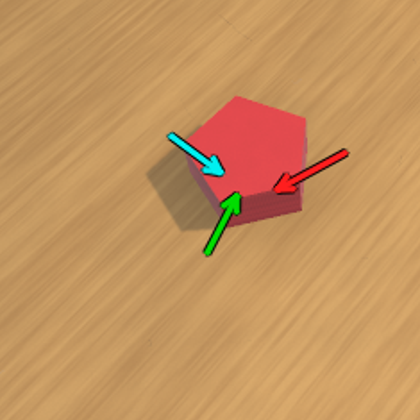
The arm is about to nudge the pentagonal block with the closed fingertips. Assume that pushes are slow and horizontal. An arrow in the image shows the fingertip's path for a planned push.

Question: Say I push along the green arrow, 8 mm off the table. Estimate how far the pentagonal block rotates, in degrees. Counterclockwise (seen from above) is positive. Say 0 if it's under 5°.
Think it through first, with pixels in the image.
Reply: The push goes from (207, 252) to (236, 196).
In the image, it goes mostly up.
The center of mass is at (251, 162). Projected to the push's height, it's at (252, 167).
The push's line passes through the center of mass.
Pushing up, through the center of mass, slides it with almost no turn.
Answer: 0
